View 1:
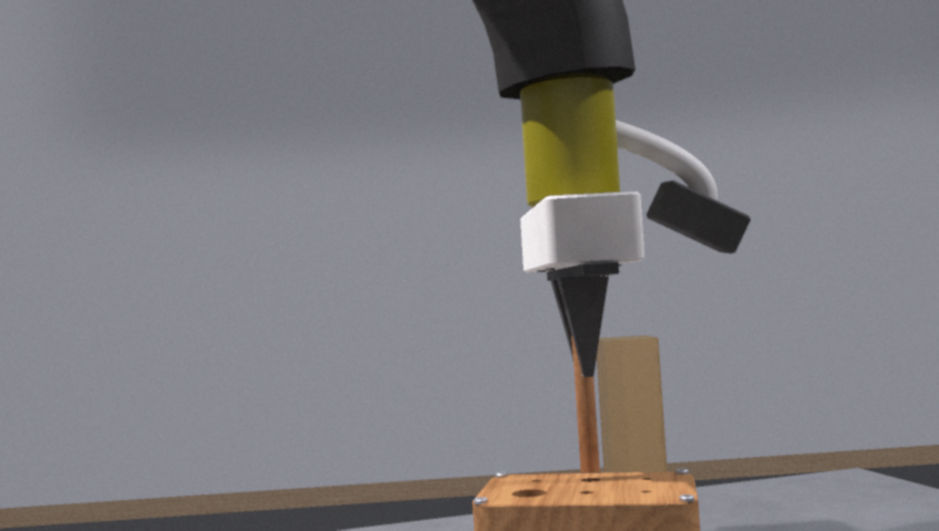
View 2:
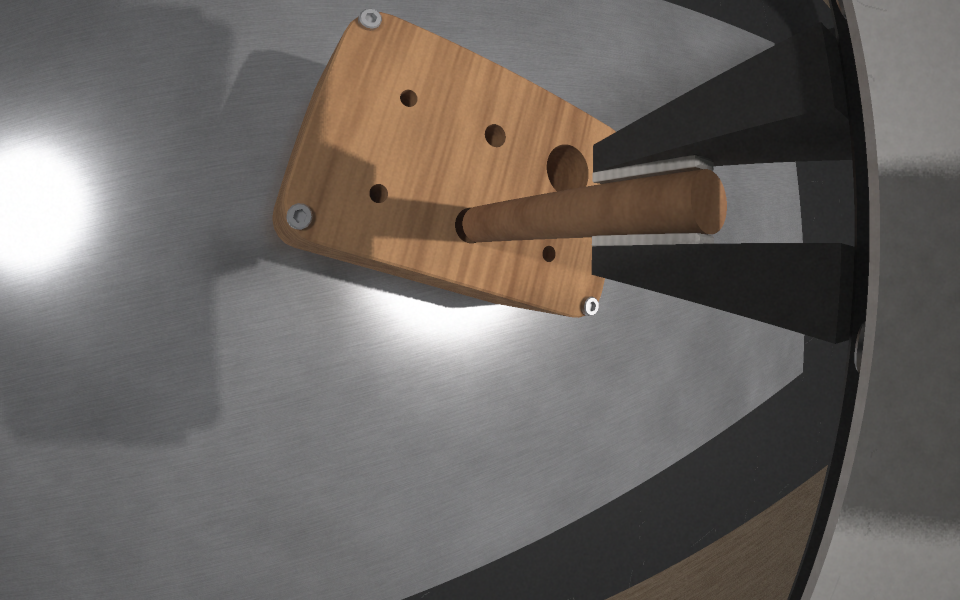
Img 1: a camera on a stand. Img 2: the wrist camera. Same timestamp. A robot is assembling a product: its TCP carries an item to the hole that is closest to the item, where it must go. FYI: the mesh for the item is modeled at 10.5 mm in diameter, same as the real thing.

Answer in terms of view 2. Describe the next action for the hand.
It's lined up and straight, so push it straight in.
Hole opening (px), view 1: [590, 479]
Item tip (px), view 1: [590, 471]
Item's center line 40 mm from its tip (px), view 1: [585, 397]
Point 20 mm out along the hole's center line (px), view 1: [588, 443]
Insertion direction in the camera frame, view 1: [0.06, 1.00, -0.03]
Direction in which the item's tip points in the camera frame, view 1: [0.06, 1.00, -0.03]
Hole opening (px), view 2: [471, 225]
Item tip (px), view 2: [478, 224]
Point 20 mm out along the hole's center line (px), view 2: [506, 221]
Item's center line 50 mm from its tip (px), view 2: [594, 211]
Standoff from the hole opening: 4.8 mm
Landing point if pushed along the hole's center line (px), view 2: [471, 225]
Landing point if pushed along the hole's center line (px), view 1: [590, 479]
